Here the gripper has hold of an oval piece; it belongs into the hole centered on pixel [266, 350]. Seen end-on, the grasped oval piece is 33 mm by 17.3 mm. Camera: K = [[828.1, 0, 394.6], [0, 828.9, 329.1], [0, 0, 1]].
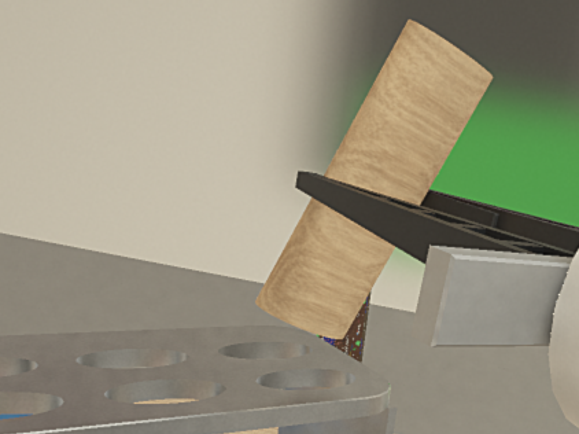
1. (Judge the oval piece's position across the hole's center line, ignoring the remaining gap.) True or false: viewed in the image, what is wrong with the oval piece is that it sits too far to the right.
True

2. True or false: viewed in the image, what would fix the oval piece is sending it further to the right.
False

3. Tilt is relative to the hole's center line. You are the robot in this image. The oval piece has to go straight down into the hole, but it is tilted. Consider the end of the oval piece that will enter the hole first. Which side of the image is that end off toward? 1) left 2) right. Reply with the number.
1

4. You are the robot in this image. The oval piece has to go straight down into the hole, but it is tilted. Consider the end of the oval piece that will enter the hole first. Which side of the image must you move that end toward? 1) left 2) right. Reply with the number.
2

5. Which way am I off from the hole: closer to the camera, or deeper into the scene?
Closer to the camera.

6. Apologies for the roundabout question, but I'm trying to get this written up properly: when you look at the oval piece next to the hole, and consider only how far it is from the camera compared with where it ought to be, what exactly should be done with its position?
Move it farther from the camera

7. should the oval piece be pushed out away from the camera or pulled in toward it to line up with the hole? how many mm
pushed out away from the camera, 21.3 mm
